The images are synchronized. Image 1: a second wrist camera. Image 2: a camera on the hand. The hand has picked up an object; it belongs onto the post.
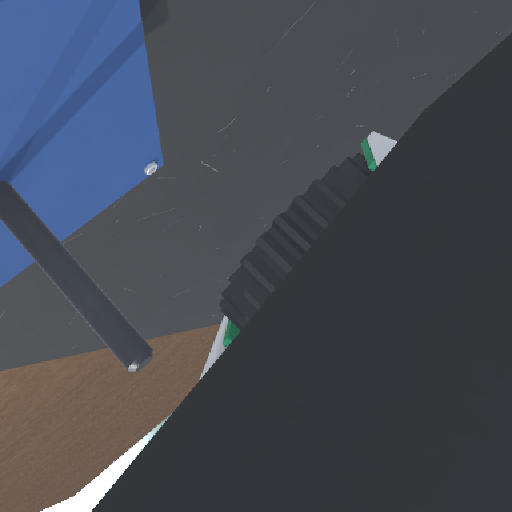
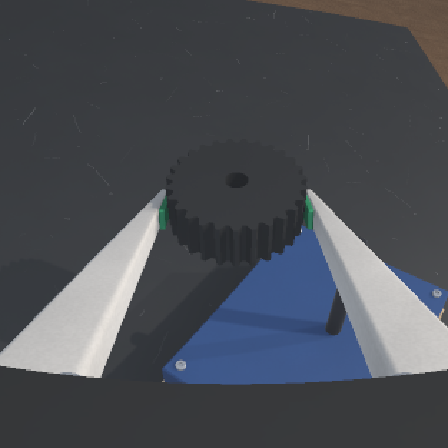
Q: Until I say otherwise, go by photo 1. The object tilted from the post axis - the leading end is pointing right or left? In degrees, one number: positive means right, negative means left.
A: -2
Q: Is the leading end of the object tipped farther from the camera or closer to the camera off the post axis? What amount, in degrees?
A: farther, 1 degree
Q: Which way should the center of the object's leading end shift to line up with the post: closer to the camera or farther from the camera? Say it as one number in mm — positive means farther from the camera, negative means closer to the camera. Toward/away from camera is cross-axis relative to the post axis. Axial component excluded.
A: 9.6
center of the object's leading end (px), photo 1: [297, 233]
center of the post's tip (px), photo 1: [144, 363]
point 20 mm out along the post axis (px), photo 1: [204, 435]
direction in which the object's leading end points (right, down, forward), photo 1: [-0.71, -0.63, 0.29]
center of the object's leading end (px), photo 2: [236, 215]
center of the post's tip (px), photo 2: [360, 242]
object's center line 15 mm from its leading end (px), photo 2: [236, 181]
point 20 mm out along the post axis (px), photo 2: [372, 199]
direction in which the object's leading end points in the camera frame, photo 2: [0.00, 0.81, 0.58]
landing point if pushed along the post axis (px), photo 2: [236, 225]
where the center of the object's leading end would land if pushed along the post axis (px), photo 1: [282, 218]
